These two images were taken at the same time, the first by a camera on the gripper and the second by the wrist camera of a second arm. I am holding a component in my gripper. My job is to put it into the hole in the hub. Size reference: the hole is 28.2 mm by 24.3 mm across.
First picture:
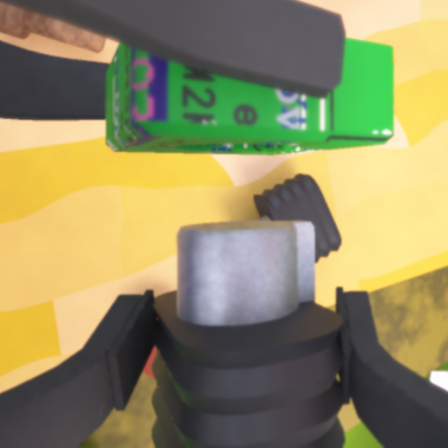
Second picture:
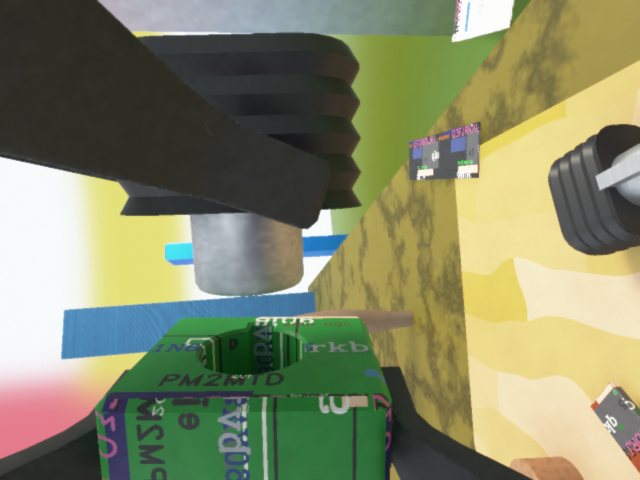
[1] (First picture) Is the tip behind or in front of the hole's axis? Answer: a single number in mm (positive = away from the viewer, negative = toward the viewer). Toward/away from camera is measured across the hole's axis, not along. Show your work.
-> The first picture: tip at (238, 225), hole at (238, 148)
The second picture: tip at (251, 281), hole at (253, 347)
Let g be the gap along the axis, d the offset away from the first picture's camera, and s the offset to the right in the first picture
s ≈ 0.0 mm
In the first picture it looks 15.7 mm out along the axis: 1.0 g + 0.06 d = 15.7
In the second picture it looks 0.0 mm across the axis (right is positive): 0.99 d - 0.16 s = 0.0
Solving: g = 15.7 mm, d = 0.0 mm
Answer: 0.0
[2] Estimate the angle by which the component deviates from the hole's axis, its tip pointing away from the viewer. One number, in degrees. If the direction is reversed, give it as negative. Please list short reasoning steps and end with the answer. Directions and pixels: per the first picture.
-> Tip at (238, 225)
30 mm back along its center line: (239, 373)
If it were straight, that would be at (238, 372)
The difference has a component of 1.5 px toward the viewer
At about 2.08 px/mm, that's 1.5 / 2.08 = 0.7 mm
Its back end leans asin(0.7 / 30) = 1° that way, so its tip points away from the viewer
Answer: 1
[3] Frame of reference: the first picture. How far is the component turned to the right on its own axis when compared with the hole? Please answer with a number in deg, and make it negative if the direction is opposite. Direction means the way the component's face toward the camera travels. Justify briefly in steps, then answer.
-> Across its tip, its midline runs from (171, 228) to (297, 221)
Matched to the hole, that would run from (171, 229) to (296, 221)
So it's rolled about 1° to the left
Answer: -1
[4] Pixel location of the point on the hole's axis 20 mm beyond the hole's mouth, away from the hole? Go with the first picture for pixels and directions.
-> (238, 245)
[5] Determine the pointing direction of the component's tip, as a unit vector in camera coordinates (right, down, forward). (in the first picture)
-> [-0.02, -1.00, 0.05]
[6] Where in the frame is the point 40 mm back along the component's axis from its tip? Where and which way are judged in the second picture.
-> (240, 97)
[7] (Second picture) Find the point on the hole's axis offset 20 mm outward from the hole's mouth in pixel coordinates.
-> (250, 263)
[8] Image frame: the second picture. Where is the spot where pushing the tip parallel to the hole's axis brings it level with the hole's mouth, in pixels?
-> (253, 347)
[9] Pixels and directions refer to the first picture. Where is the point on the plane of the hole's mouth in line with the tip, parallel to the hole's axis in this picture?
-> (238, 148)
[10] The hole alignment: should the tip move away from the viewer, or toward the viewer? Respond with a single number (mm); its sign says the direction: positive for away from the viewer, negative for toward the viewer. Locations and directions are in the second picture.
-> 0.0
